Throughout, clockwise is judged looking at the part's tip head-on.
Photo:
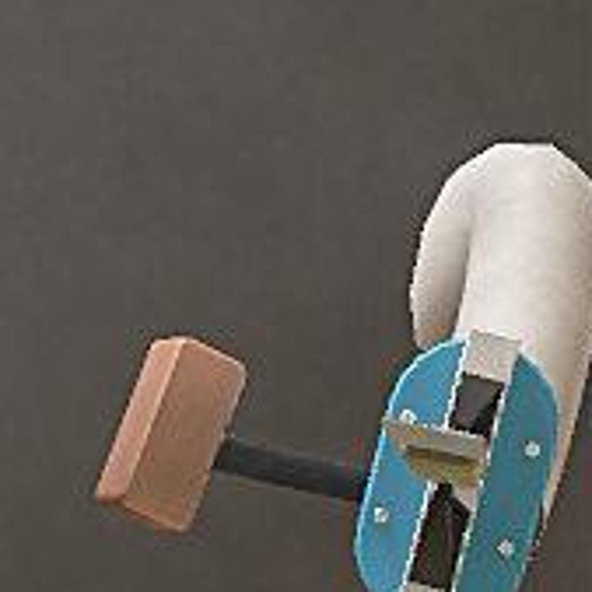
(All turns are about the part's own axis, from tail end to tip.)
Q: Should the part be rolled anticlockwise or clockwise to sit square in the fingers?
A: Clockwise
